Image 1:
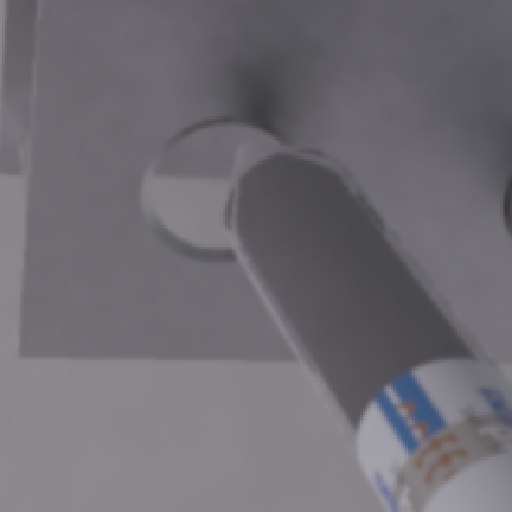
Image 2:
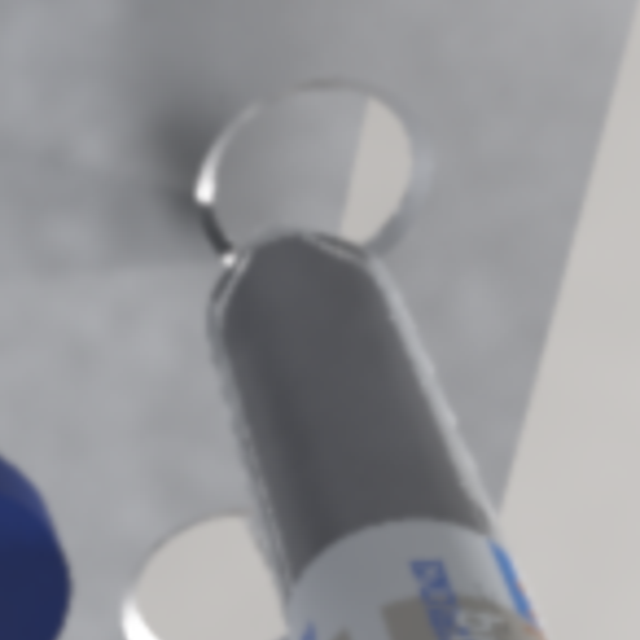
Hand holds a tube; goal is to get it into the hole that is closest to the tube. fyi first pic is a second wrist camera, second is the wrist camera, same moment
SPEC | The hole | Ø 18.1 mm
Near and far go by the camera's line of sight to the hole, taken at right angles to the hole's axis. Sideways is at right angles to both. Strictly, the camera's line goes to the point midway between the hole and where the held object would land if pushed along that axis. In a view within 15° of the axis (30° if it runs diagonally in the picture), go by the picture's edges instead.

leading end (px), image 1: (252, 153)
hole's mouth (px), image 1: (224, 190)
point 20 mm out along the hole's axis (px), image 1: (253, 273)
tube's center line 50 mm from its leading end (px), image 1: (408, 385)
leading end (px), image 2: (274, 240)
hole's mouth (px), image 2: (314, 184)
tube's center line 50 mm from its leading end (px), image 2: (385, 555)
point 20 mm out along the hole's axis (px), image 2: (389, 291)
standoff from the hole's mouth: 0 mm
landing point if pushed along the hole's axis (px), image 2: (273, 238)
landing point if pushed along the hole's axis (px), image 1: (251, 152)
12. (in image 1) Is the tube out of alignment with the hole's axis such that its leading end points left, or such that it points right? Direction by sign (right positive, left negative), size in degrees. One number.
-7
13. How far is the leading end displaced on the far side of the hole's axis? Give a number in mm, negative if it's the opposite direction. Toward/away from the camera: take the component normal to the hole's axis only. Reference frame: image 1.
-4
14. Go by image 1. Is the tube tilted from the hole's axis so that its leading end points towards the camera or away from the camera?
towards
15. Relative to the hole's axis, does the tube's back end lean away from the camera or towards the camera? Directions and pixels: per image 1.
away
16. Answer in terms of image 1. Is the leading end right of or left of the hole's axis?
right
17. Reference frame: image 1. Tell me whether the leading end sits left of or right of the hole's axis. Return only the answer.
right
